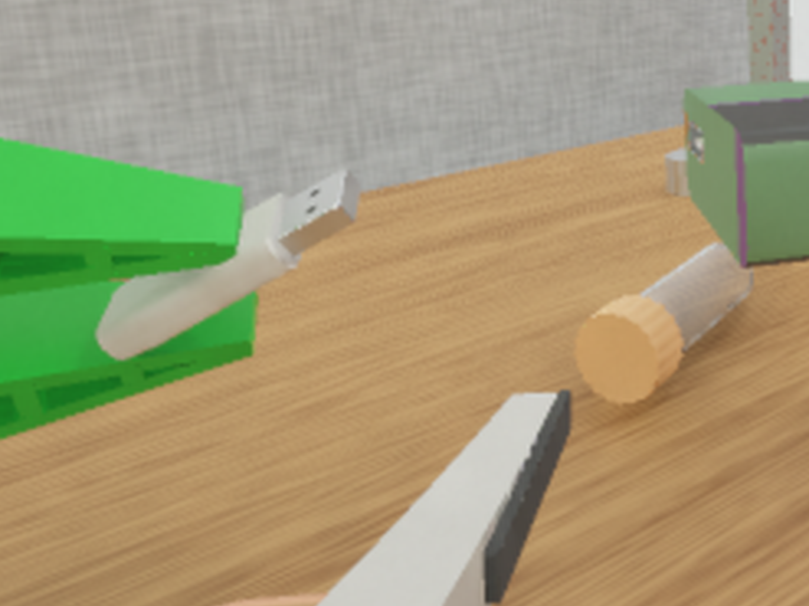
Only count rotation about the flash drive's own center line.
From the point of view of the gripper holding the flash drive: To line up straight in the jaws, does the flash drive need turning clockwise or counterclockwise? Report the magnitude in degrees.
14 deg clockwise
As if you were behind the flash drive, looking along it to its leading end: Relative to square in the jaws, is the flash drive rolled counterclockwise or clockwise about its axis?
Counterclockwise
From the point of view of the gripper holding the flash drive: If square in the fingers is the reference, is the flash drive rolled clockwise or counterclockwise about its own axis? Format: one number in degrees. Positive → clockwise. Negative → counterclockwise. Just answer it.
-14
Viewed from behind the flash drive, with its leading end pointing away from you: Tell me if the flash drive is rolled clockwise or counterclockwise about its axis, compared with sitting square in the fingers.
Counterclockwise
